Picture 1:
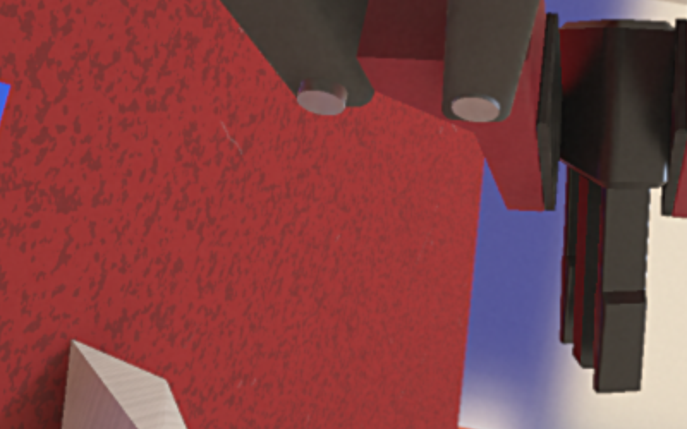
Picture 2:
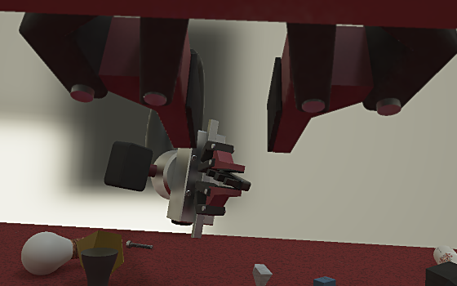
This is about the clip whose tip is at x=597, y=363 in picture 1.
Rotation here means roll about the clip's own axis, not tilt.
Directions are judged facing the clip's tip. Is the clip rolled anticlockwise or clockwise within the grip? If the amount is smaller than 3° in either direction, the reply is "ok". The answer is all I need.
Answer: Clockwise
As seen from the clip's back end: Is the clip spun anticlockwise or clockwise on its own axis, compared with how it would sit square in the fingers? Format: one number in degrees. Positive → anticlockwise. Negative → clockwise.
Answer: +17
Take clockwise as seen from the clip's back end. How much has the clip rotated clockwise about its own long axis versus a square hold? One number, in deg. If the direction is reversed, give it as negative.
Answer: -17
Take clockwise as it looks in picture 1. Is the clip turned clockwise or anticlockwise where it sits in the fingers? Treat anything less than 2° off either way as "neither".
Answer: Anticlockwise
